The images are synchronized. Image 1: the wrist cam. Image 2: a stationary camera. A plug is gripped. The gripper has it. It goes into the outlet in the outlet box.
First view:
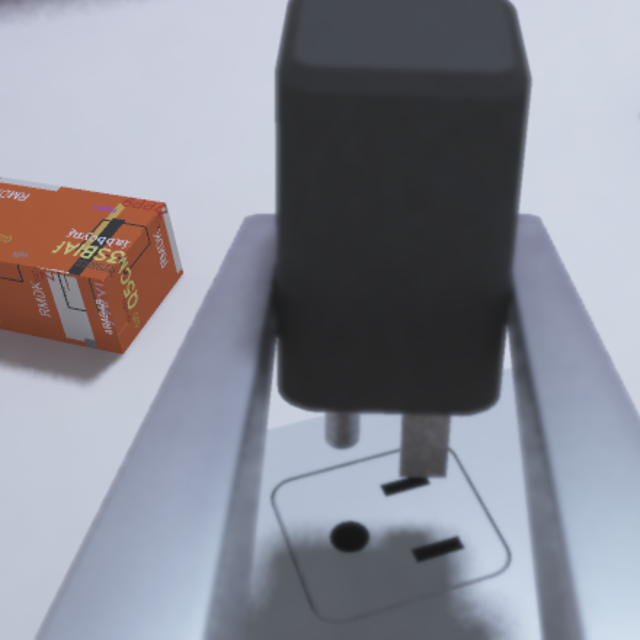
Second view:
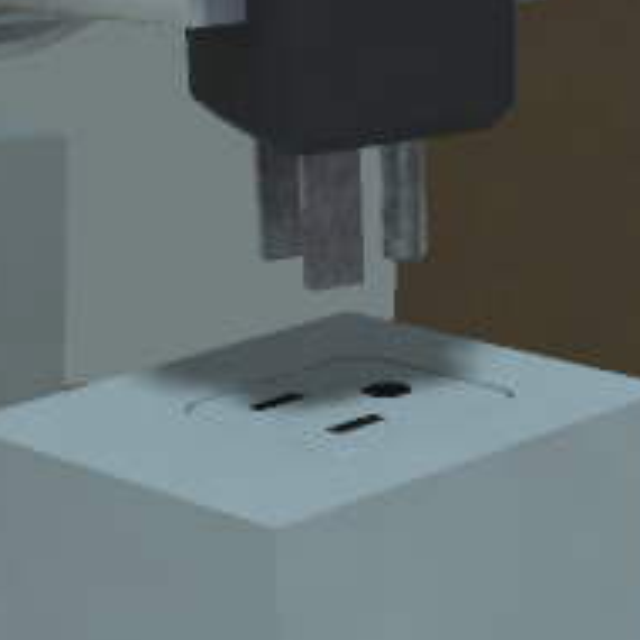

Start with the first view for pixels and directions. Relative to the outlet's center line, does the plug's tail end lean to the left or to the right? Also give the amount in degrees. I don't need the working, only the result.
right, 1 degree

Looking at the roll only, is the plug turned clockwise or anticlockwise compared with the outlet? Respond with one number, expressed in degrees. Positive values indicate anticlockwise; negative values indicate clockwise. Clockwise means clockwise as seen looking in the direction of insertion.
-21

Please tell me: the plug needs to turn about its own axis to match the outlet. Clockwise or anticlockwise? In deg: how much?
anticlockwise, 21 degrees

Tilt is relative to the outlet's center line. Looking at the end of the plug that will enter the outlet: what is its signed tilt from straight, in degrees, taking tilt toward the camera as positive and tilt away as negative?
3°

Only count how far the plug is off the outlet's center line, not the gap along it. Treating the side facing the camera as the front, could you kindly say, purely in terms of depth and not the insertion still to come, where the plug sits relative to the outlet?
Behind it

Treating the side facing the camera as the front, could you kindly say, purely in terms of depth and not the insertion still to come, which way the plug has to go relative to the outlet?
Toward the front
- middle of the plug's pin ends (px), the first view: (384, 441)
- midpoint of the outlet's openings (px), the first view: (388, 525)
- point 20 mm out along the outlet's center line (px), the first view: (390, 423)
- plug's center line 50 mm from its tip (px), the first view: (399, 124)
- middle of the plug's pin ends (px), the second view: (354, 264)
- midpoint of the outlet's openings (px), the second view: (349, 402)
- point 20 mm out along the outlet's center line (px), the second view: (343, 222)
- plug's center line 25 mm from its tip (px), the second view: (346, 27)
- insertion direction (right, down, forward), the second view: [0.04, 0.90, 0.43]
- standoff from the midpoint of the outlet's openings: 1.56 cm
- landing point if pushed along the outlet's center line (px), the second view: (359, 403)
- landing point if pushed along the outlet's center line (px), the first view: (383, 519)
